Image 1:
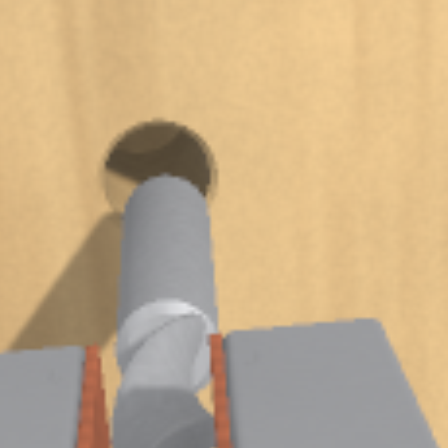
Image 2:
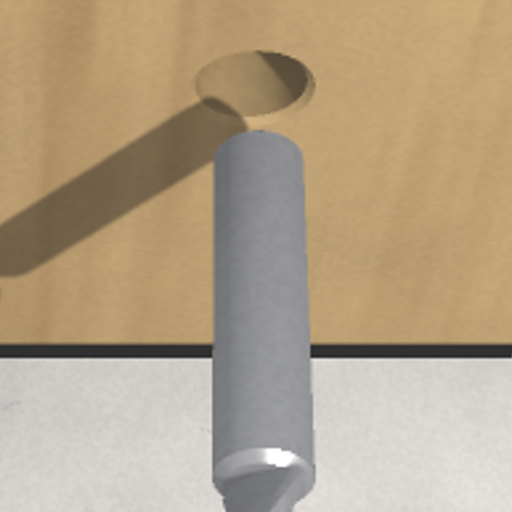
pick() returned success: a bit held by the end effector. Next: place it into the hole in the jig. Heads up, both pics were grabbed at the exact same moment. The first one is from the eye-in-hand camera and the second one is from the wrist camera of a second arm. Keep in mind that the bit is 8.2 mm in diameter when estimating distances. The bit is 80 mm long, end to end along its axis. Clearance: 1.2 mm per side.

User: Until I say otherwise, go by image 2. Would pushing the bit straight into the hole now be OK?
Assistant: No. Swing the bit's rear end 3° right and 9° farther from the camera, pivoting on its leading end. Then guide it straight in.
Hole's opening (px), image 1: (157, 181)
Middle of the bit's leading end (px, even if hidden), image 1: (166, 217)
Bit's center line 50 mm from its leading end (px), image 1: (169, 427)
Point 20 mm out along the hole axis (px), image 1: (177, 274)
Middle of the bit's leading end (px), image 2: (258, 155)
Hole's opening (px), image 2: (251, 89)
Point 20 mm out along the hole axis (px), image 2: (268, 271)
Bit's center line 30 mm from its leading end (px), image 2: (262, 423)
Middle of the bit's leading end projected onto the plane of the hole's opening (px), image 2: (252, 92)
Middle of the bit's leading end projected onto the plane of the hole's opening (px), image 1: (159, 186)
